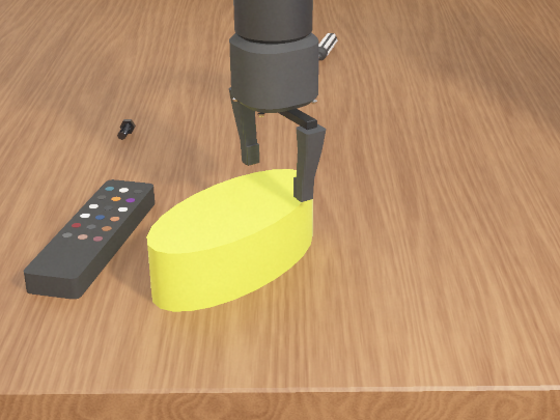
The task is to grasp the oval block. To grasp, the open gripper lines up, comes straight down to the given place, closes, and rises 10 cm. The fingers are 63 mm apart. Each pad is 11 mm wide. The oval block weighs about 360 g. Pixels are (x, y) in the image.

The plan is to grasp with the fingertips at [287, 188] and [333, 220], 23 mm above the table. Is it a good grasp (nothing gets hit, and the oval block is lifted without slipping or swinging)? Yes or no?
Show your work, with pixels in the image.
Way in: clear.
The fingers overlap it by 22 mm from their tips.
They meet a corner or a slope.
That's too steep for friction to hold.
Answer: No
